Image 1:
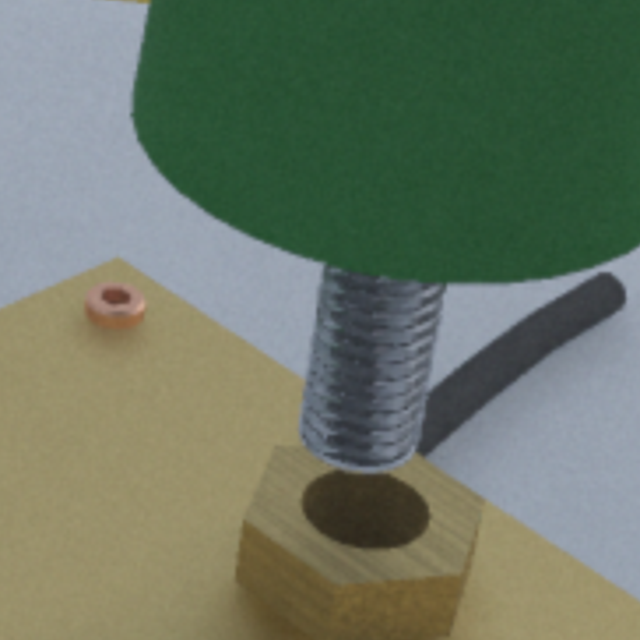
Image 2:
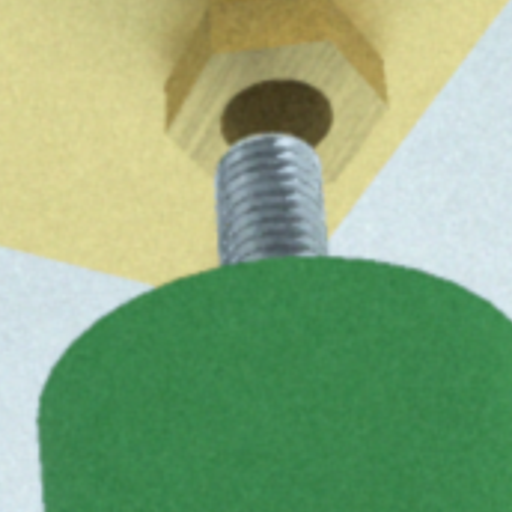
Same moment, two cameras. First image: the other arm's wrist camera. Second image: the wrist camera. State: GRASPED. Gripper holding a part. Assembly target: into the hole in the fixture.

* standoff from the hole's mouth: 6 mm
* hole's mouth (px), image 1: [365, 508]
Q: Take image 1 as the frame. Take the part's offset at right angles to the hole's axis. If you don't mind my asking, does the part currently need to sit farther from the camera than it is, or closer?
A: farther
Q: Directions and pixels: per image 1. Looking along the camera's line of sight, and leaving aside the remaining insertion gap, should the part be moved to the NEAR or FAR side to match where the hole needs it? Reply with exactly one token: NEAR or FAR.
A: FAR
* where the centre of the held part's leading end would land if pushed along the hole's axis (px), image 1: [345, 512]
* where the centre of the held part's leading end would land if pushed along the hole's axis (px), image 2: [262, 111]
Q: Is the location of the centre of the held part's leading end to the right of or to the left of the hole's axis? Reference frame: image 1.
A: left
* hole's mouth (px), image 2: [276, 121]
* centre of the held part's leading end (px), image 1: [357, 440]
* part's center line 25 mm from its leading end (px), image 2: [287, 446]
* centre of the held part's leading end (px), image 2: [266, 169]
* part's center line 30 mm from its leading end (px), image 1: [426, 25]
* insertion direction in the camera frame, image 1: [-0.10, 0.80, 0.59]
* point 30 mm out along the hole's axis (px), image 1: [434, 112]
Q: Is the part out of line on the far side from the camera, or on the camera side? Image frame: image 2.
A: On the camera side, 1 mm.
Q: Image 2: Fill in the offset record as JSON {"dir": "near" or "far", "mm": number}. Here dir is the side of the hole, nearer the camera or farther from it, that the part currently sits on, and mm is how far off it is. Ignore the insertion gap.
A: {"dir": "near", "mm": 1}
